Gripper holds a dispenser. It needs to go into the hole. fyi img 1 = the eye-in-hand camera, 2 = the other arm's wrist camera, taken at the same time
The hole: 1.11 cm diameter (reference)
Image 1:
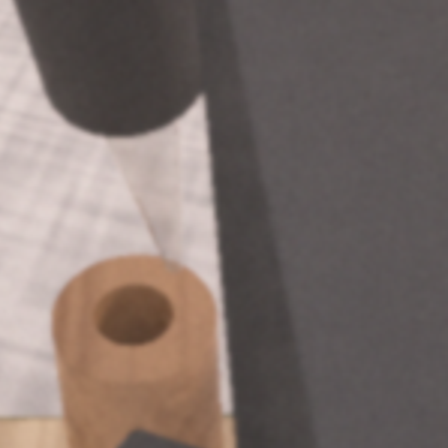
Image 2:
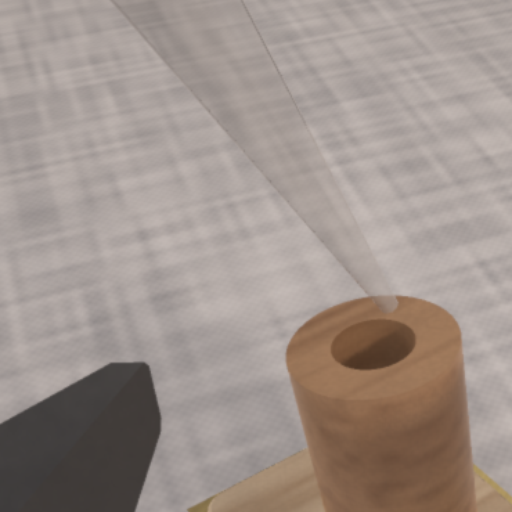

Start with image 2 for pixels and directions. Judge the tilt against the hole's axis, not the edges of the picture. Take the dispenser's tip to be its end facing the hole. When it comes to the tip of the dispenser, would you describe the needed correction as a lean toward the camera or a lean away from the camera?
Toward
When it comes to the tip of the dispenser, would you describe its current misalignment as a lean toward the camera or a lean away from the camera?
Away
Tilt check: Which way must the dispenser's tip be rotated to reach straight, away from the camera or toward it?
The tip must be rotated 6.8° toward the camera.
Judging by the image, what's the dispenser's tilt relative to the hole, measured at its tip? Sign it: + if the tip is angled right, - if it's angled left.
20.5°
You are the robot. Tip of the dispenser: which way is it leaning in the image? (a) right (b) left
a
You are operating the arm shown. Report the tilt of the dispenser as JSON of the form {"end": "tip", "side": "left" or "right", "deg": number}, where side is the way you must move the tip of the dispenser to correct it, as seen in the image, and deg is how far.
{"end": "tip", "side": "left", "deg": 20.5}
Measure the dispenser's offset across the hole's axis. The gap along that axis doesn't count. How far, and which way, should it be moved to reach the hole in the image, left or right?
2.7 mm left
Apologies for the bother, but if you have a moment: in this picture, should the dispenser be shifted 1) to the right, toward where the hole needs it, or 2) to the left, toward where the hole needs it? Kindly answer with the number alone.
2
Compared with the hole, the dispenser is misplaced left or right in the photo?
Right
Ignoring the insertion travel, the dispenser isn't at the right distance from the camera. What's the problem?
It's too close to the camera.
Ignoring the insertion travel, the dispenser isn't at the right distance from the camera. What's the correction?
Move it farther from the camera.
